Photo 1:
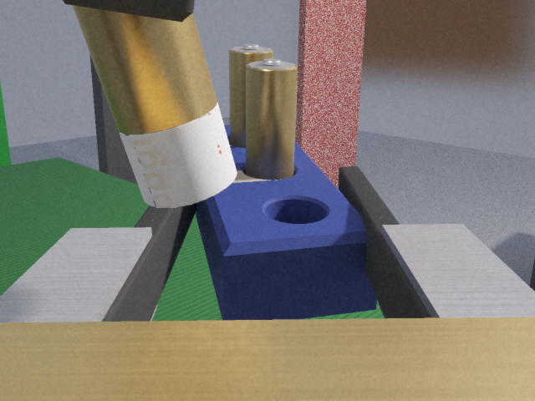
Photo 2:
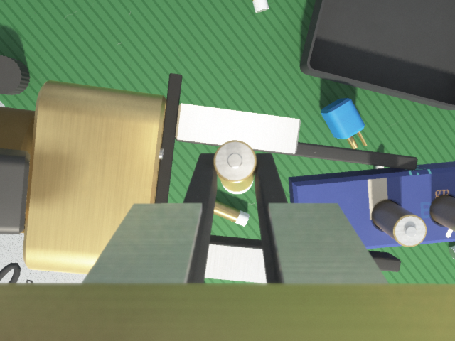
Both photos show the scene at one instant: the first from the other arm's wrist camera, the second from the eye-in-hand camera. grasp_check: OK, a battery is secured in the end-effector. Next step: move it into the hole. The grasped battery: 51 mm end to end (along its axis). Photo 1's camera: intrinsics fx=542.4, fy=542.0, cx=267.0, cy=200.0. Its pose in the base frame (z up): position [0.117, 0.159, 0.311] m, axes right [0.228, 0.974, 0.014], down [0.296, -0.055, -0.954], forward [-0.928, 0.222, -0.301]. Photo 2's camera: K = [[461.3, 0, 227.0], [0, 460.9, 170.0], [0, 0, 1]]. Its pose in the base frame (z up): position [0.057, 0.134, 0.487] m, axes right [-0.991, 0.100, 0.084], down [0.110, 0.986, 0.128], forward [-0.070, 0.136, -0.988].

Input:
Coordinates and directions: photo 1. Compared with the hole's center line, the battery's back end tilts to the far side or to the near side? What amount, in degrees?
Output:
2 deg to the near side
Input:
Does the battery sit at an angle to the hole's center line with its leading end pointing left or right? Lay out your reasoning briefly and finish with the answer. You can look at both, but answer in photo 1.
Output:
Leading end at [190, 186]
20 mm back along its center line: [148, 52]
If it were straight, that would be at [185, 47]
The difference has a component of 36.2 px left
At about 7.53 px/mm, that's 36.2 / 7.53 = 4.8 mm
Its back end leans asin(4.8 / 20) = 14° that way, so its leading end points right
=> Right
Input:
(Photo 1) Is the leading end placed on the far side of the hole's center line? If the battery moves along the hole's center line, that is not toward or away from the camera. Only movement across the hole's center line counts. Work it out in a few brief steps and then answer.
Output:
Photo 1: leading end at [190, 186], hole at [295, 208]
Photo 2: leading end at [237, 177], hole at [329, 220]
Let g be the gap along the axis, d the offset away from photo 1's camera, and s the offset to the right in photo 1
s ≈ -19.6 mm
In photo 1 it looks 2.7 mm out along the axis: 0.91 g + 0.42 d + 0.03 s = 2.7
In photo 2 it looks -18.4 mm across the axis (right is positive): 0.68 d - 0.73 s = -18.4
Solving: g = 25.8 mm, d = -48.1 mm
=> No
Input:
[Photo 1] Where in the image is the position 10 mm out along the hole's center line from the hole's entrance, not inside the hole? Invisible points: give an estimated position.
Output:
[297, 171]
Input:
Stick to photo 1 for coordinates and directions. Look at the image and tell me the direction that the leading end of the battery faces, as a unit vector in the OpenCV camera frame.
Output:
[0.22, 0.87, 0.43]
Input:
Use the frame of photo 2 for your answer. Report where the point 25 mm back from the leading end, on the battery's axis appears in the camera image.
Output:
[236, 170]
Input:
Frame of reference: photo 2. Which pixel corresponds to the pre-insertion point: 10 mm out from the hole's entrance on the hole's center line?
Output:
[333, 225]
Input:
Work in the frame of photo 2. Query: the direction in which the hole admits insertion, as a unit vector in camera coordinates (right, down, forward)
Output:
[0.03, -0.12, 0.99]
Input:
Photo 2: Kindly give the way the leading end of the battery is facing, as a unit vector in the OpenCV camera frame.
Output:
[0.04, 0.13, 0.99]
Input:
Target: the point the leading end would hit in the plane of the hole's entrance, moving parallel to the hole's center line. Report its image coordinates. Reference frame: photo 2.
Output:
[237, 170]
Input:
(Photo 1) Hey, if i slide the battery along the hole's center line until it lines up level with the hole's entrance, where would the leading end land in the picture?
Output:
[196, 328]
